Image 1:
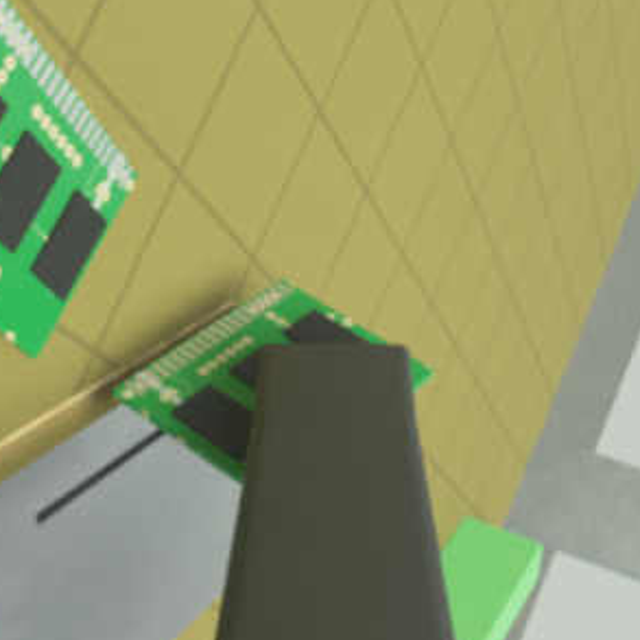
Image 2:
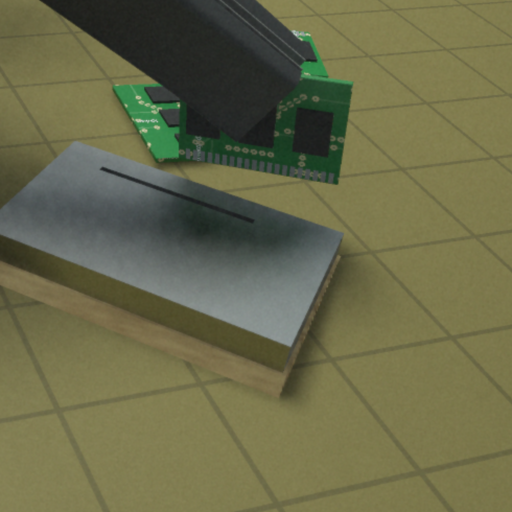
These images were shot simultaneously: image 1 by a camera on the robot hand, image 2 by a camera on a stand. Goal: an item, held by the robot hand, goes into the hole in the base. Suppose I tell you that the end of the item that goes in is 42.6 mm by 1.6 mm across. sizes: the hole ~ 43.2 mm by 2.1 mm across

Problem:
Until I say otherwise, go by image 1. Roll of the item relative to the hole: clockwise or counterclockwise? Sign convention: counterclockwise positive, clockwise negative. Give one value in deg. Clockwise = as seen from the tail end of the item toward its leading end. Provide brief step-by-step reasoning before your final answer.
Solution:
Across its leading end, its midline runs from (113,392) to (280,281)
Matched to the hole, that would run from (115,378) to (277,293)
So it's rolled about 7° counterclockwise
Answer: 7

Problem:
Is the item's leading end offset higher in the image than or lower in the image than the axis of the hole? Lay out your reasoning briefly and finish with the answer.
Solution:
Leading end at (203,332), hole at (126,456)
Gap along the axis ≈ 5.5 mm
Pushed straight in, it lands at (176,326)
Its miss has a component of 139.4 px up in the image
Scale that way ≈ 5.91 px/mm
Offset = 139.4 / 5.91 = 23.6 mm
Answer: higher

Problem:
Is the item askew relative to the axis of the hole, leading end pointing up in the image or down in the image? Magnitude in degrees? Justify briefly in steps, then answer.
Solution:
Leading end at (203,332)
10 mm back along its center line: (248,362)
If it were straight, that would be at (252,345)
The difference has a component of 16.8 px down in the image
At about 6.05 px/mm, that's 16.8 / 6.05 = 2.8 mm
Its tail end leans asin(2.8 / 10) = 16° that way, so its leading end points up in the image
Answer: 16 degrees up

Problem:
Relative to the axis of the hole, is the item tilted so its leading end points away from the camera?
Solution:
no

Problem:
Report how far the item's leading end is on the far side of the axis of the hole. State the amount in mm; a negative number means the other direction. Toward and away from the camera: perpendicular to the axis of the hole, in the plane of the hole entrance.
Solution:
3.5

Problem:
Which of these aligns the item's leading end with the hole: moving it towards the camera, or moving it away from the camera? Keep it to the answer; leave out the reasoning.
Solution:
towards
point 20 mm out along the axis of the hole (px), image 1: (224,488)
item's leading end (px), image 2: (256,169)
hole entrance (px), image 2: (175,194)
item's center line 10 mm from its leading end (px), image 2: (259,141)
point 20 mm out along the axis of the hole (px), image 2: (190,127)
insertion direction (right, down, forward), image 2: [-0.12, 0.88, 0.46]
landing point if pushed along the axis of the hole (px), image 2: (252,187)
